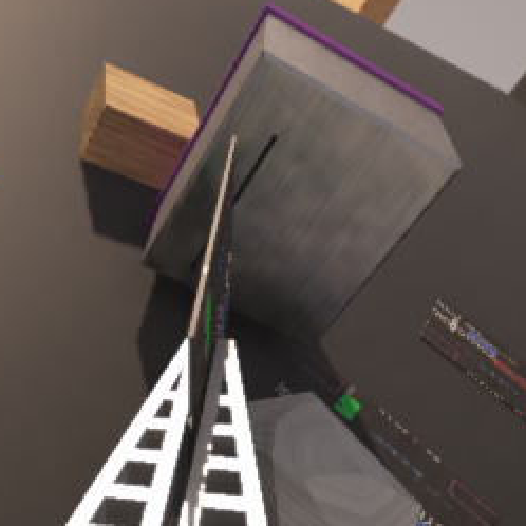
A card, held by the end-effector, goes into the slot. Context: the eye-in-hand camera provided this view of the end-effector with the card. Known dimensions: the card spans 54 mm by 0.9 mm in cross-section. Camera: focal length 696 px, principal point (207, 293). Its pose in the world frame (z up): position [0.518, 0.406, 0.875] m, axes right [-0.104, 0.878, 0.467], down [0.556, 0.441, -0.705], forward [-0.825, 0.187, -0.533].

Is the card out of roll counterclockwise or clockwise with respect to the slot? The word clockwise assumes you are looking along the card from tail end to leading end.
Counterclockwise
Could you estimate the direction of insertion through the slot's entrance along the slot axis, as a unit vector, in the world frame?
[-1.00, 0.00, 0.00]
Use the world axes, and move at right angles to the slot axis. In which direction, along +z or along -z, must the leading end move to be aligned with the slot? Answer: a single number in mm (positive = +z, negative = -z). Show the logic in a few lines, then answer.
Move right ≈ -1.3 mm, along [0.00, 0.93, 0.36]
Move farther from the camera ≈ 4.9 mm, along [0.00, 0.36, -0.93]
z: -1.3 × 0.36 + 4.9 × -0.93 = -5.0 mm
=> -5.0
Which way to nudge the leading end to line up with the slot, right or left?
Left
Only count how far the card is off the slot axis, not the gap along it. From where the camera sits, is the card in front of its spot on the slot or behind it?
in front
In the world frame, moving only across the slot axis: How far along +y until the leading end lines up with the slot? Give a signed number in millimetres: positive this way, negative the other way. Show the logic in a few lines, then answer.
Move right ≈ -1.3 mm, along [0.00, 0.93, 0.36]
Move farther from the camera ≈ 4.9 mm, along [0.00, 0.36, -0.93]
y: -1.3 × 0.93 + 4.9 × 0.36 = 0.6 mm
=> 0.6
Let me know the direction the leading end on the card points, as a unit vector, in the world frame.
[-1.00, 0.01, 0.00]
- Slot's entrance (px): (229, 208)
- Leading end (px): (230, 228)
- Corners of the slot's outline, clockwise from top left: (272, 136), (277, 138), (192, 272), (188, 270)
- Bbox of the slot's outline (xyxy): [188, 136, 277, 272]
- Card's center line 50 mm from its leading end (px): (211, 336)
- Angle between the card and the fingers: 6 degrees
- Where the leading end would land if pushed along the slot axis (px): (236, 195)
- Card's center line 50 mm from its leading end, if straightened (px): (213, 337)
